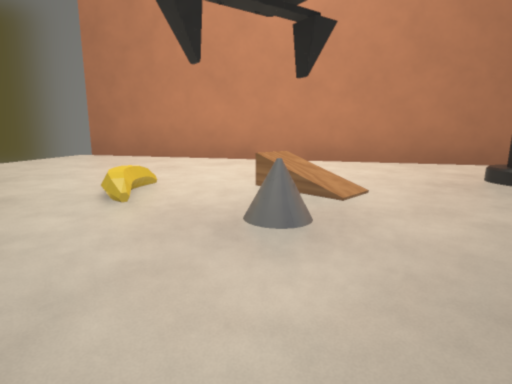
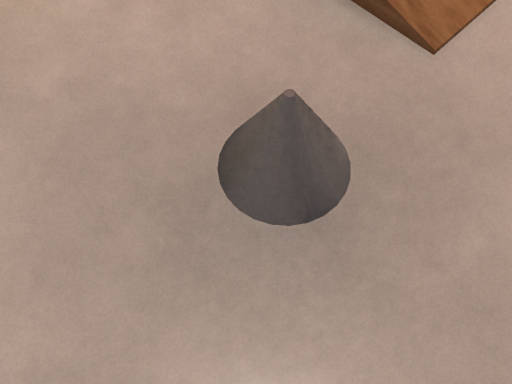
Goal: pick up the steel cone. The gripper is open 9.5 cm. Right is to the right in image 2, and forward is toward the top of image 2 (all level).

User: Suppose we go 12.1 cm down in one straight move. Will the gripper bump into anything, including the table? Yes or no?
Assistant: Yes
